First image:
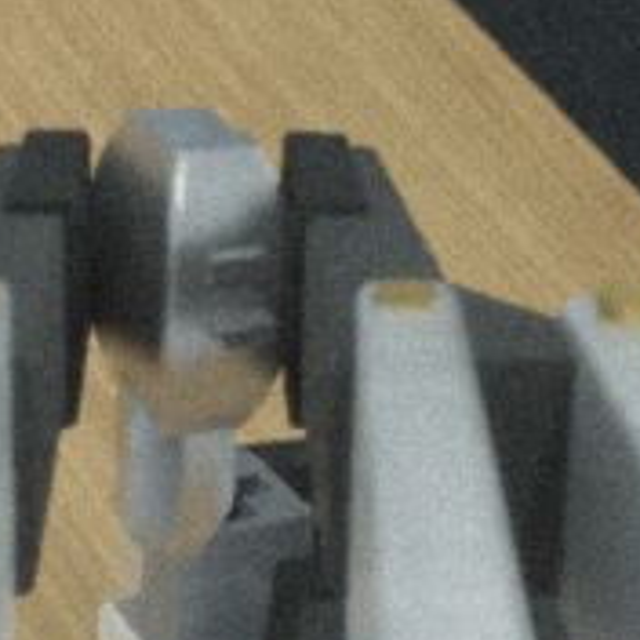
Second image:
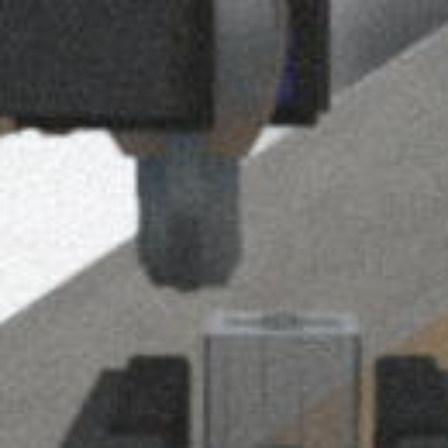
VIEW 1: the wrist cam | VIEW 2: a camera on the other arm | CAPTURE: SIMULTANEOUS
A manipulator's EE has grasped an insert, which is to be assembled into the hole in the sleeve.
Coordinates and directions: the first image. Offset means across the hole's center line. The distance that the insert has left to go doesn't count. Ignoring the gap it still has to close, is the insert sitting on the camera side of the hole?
Yes
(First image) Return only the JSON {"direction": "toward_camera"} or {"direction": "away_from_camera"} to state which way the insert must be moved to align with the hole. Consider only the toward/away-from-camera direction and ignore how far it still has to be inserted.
{"direction": "away_from_camera"}
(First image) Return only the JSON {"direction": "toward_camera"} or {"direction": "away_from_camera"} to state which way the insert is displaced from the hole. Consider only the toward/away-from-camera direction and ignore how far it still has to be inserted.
{"direction": "toward_camera"}
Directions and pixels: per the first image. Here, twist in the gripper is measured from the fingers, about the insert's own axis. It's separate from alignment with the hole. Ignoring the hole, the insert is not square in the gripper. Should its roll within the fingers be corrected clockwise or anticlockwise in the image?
Clockwise
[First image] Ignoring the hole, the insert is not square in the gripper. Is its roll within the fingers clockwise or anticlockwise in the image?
Anticlockwise
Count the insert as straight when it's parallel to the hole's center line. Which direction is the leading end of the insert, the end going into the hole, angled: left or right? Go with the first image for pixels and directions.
left
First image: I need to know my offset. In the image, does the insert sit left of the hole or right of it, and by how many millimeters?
Left of it, 4.1 mm
